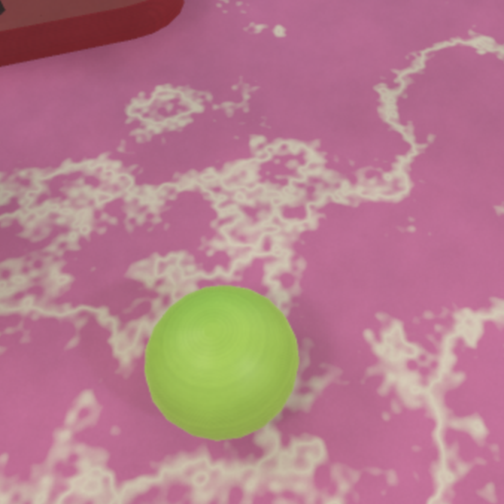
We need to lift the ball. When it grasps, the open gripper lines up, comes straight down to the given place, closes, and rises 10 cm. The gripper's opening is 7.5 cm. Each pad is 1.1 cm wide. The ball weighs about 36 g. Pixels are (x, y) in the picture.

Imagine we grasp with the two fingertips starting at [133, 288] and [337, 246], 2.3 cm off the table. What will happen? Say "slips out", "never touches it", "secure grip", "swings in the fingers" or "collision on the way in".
never touches it
